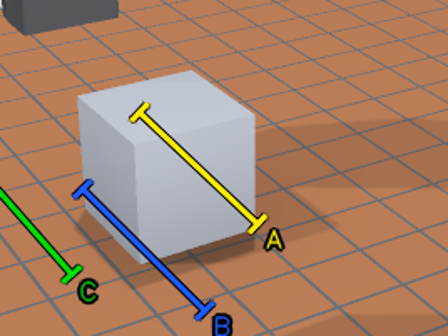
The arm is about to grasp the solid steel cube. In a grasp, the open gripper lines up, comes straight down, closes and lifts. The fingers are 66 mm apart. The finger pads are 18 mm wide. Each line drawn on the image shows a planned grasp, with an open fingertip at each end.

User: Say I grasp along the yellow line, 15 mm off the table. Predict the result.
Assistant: It's held firmly, and lifts cleanly.
